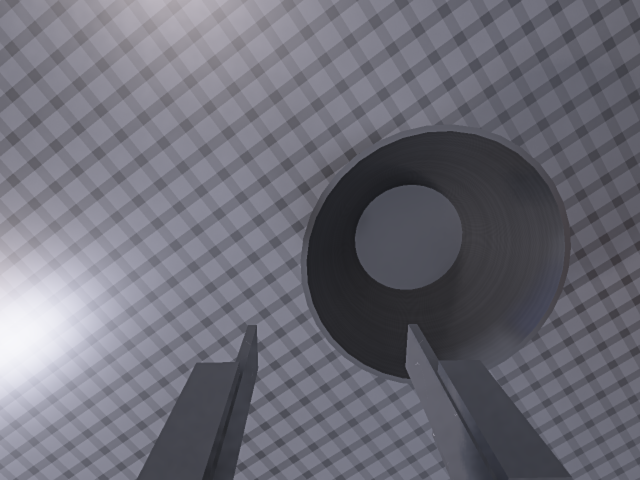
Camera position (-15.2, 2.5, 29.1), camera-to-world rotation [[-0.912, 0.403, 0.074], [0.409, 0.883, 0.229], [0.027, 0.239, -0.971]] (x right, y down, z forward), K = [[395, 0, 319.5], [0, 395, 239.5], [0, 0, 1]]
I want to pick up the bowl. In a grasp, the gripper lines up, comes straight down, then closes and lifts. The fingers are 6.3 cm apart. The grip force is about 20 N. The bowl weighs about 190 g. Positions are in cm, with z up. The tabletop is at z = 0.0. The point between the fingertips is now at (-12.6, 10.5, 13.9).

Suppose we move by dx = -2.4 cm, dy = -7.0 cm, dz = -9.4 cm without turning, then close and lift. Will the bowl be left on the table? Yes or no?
Yes

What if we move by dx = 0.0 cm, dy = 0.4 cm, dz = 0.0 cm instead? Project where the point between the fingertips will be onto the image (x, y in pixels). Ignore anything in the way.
(336, 353)

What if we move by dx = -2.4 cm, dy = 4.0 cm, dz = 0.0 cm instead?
(417, 398)

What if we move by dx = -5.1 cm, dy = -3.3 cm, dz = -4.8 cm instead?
(391, 207)

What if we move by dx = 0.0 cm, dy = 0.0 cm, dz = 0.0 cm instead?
(332, 344)

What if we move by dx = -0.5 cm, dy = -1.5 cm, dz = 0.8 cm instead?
(328, 319)

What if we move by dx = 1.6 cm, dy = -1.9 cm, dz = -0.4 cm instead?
(280, 318)

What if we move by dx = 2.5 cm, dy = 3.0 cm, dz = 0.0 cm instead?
(307, 421)

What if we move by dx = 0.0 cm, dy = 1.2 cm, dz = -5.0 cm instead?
(336, 318)
